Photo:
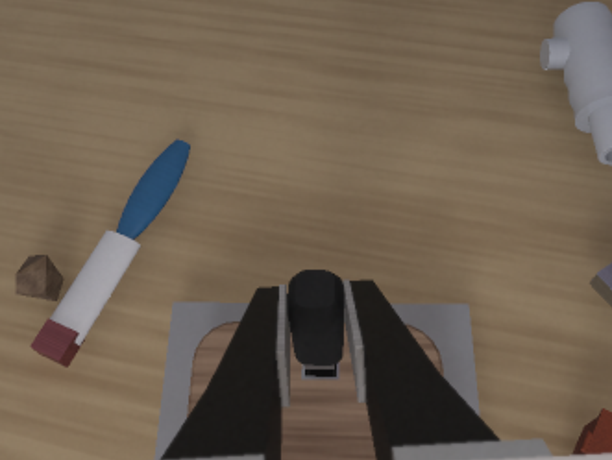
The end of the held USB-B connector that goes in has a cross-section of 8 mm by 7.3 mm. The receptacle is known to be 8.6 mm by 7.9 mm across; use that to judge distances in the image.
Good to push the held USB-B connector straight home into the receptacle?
Yes. It's lined up and straight, so push it straight in.
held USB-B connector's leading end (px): (320, 356)
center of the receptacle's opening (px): (320, 362)
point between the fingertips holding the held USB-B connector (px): (316, 305)
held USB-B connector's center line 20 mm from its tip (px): (318, 331)
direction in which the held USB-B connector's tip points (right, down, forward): [0.09, 0.47, 0.88]
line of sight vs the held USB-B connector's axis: 18 degrees
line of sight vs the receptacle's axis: 17 degrees
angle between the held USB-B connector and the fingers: 46 degrees
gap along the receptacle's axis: 6.3 mm
